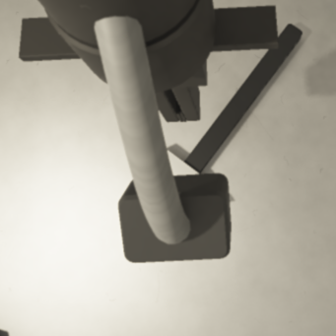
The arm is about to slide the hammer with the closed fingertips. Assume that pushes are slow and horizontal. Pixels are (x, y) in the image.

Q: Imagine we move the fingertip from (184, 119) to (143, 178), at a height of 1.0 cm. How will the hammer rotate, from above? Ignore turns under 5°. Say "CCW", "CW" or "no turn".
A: CCW
